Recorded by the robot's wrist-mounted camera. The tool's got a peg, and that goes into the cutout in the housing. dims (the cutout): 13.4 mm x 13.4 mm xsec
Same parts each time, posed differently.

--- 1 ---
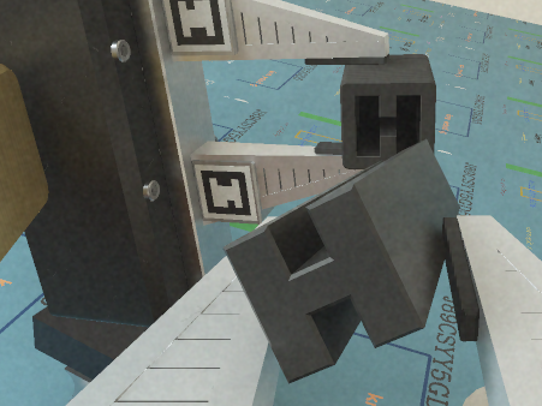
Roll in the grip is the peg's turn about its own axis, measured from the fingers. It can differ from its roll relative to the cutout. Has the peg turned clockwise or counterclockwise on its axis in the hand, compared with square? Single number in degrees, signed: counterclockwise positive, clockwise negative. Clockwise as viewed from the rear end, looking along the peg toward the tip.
26
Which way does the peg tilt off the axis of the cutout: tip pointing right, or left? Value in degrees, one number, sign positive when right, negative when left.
9

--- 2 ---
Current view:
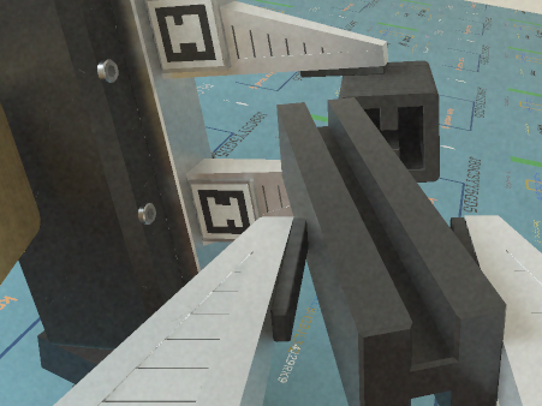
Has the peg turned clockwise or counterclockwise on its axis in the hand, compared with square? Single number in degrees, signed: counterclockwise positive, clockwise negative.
0
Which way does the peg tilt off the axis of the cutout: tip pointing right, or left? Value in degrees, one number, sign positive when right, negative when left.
-15

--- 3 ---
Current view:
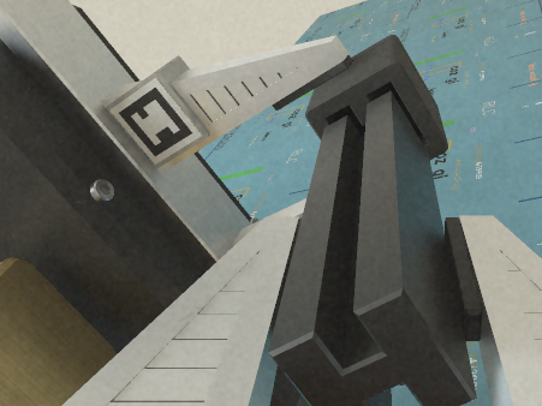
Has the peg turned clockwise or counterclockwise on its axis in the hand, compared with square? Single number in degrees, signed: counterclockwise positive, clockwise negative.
30
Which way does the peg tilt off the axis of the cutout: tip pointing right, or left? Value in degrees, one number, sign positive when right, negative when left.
0
